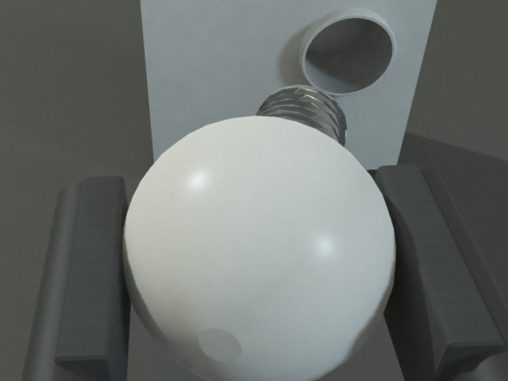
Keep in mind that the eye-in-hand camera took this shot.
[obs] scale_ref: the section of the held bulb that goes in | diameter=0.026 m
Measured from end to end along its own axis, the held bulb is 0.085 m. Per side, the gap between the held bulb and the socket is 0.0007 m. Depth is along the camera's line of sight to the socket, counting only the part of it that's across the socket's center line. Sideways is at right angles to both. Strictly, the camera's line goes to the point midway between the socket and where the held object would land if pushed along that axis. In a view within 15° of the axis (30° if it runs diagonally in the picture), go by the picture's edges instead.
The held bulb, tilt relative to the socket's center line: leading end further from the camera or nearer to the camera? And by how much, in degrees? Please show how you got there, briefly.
Leading end at (301, 125)
50 mm back along its center line: (263, 226)
If it were straight, that would be at (333, 261)
The difference has a component of 40.9 px nearer to the camera
At about 3.14 px/mm, that's 40.9 / 3.14 = 13.0 mm
Its tail end leans asin(13.0 / 50) = 15° that way, so its leading end points further from the camera
So: 15 deg further
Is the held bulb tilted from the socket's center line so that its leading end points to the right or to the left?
Right
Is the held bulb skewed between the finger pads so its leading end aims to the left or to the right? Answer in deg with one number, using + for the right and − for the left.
19
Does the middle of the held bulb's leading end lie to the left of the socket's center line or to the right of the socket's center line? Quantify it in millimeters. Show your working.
Leading end at (301, 125), socket at (348, 57)
Gap along the axis ≈ 31.5 mm
Pushed straight in, it lands at (287, 66)
Its miss has a component of 61.0 px to the left
Scale that way ≈ 3.24 px/mm
Offset = 61.0 / 3.24 = 18.8 mm
So: 18.8 mm left
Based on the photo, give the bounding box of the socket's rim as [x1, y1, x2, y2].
[304, 18, 392, 93]
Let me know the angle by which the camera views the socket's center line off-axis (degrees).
33
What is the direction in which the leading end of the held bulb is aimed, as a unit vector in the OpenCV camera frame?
[0.32, -0.49, 0.81]
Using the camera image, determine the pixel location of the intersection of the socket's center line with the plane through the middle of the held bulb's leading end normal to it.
(371, 115)
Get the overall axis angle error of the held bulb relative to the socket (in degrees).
20
